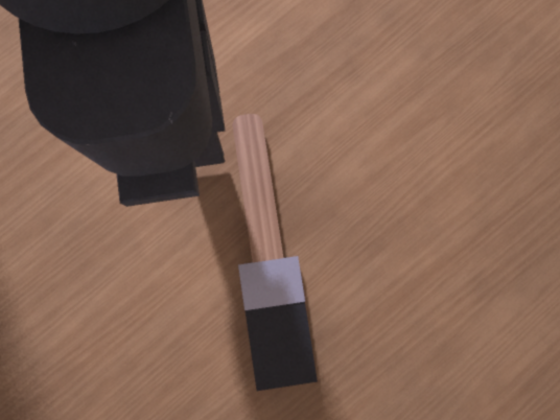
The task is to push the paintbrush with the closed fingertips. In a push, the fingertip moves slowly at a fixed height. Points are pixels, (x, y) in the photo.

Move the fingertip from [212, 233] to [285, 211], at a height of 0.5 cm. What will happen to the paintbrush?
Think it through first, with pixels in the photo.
In the photo, it goes mostly right.
The center of mass is at [268, 263].
The push's line passes above the center of mass.
Pushing right, above the center of mass, turns it clockwise.
Answer: It slides, and turns clockwise by about 25° (seen from above).
